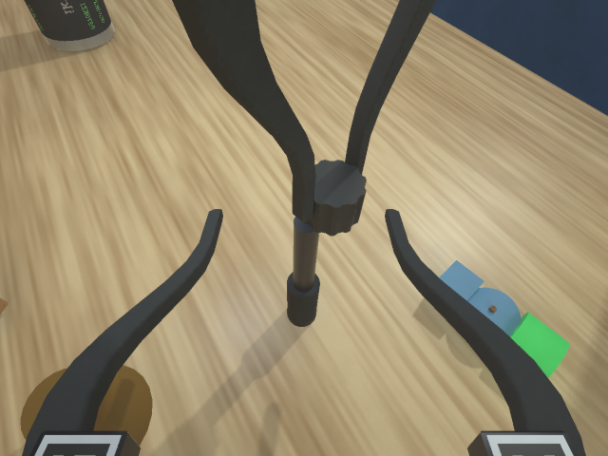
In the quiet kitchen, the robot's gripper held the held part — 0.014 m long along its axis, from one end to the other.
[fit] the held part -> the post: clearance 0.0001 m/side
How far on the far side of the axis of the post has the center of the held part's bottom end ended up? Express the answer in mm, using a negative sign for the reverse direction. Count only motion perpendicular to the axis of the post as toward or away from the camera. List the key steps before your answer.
Lower end at (330, 211), post at (307, 221)
Gap along the axis ≈ 2.1 mm
Pushed straight on, it lands at (329, 215)
Its miss has a component of 8.6 px away from the camera
Scale that way ≈ 2.4 px/mm
Offset = 8.6 / 2.4 = 3.6 mm
So: 3.6
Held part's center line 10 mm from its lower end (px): (332, 190)
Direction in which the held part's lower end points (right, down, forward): [-0.03, 0.59, 0.80]
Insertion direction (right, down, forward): [-0.03, 0.59, 0.81]
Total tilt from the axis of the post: 0°
